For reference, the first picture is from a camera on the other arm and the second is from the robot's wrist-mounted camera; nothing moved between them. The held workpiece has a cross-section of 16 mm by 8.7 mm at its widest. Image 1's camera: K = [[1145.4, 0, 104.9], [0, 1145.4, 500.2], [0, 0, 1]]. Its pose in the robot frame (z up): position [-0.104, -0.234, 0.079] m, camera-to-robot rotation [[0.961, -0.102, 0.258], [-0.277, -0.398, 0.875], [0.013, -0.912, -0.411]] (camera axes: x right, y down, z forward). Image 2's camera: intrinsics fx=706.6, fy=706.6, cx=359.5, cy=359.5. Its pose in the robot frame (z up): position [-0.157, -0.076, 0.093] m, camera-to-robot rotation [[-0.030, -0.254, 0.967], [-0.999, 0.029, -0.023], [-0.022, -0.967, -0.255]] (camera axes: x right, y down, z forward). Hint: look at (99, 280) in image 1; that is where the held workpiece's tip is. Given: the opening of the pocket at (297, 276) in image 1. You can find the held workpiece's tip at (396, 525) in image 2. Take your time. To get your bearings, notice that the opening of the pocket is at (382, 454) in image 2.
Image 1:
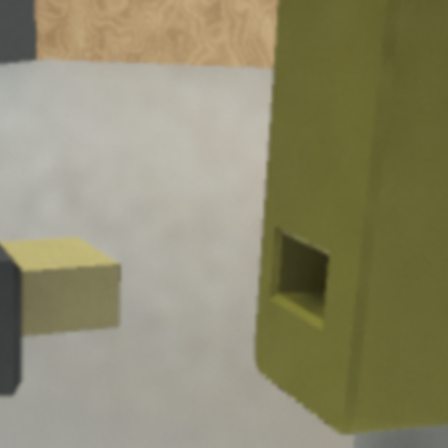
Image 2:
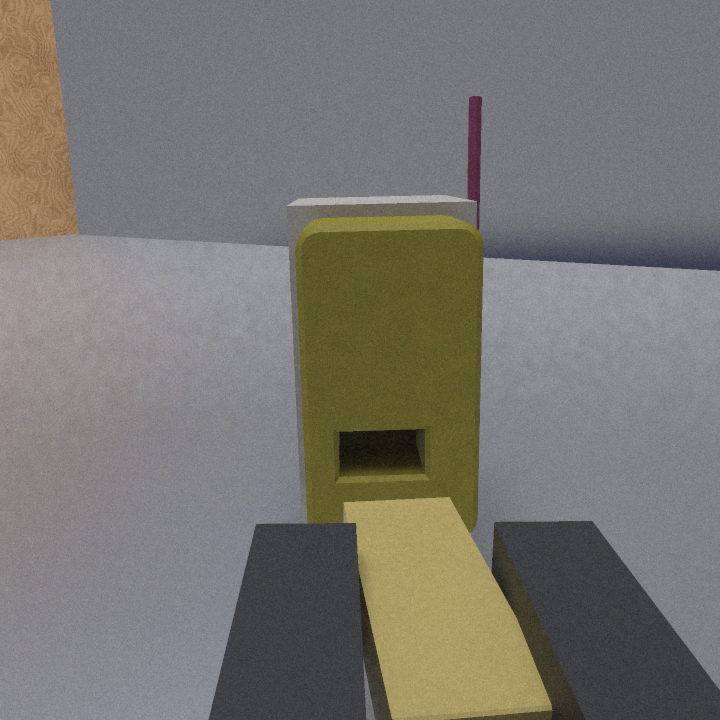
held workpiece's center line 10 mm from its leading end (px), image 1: (30, 286)
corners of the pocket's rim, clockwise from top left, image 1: (276, 233), (326, 256), (320, 322), (272, 294)
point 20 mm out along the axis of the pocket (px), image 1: (168, 283)
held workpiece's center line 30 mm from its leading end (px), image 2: (442, 654)
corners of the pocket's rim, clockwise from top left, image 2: (338, 433), (425, 430), (425, 475), (339, 478)
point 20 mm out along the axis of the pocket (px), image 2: (389, 501)
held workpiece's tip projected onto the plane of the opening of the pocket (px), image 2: (383, 449)
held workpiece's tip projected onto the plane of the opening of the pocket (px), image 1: (299, 269)
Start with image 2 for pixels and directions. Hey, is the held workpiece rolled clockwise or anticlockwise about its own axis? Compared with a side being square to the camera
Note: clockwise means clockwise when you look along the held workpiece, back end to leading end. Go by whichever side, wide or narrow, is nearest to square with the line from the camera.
clockwise
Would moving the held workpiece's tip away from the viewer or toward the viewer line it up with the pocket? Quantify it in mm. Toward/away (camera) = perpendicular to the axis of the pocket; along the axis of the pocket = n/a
away, 1.0 mm
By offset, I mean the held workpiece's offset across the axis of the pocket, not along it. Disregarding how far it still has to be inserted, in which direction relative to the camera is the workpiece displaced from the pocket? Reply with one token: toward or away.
toward
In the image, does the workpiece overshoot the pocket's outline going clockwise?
Yes.
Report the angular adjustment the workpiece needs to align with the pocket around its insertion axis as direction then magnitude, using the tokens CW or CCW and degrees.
CCW 2
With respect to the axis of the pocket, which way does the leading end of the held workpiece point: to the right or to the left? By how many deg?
left, 5°
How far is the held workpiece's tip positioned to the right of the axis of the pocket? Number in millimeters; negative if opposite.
+0.4
